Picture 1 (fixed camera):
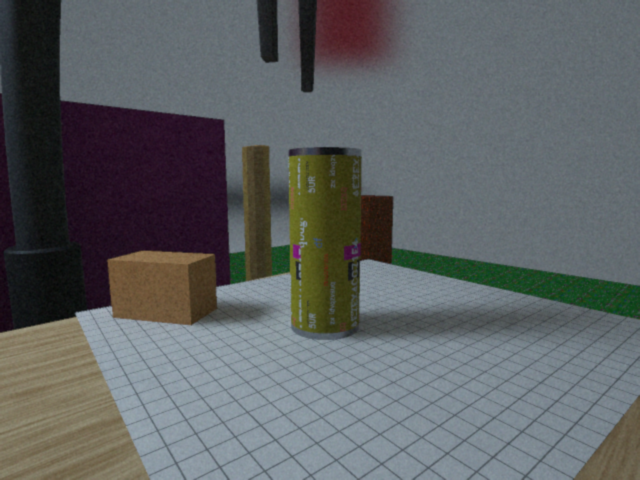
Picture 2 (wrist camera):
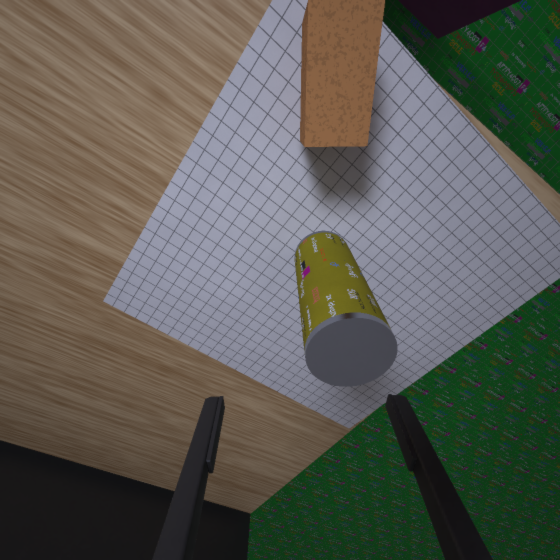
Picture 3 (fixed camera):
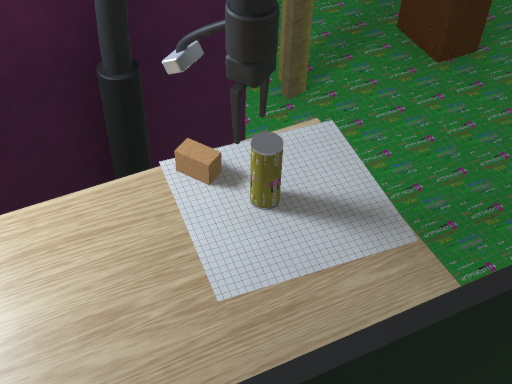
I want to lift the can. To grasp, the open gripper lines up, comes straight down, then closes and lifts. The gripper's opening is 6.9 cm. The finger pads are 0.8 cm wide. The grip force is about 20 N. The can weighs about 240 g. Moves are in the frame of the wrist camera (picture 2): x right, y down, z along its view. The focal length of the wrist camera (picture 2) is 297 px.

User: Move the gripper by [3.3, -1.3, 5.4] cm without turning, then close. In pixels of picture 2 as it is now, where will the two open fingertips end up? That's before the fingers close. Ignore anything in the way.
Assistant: [295, 344] and [408, 342]

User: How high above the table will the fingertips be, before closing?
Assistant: 12.4 cm

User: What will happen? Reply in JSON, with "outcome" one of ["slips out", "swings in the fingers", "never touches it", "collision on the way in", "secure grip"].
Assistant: {"outcome": "secure grip"}

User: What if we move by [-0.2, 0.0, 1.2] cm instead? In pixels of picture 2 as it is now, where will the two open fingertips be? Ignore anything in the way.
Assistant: [223, 390] and [371, 389]

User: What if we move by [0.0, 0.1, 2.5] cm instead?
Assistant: [233, 382] and [368, 381]
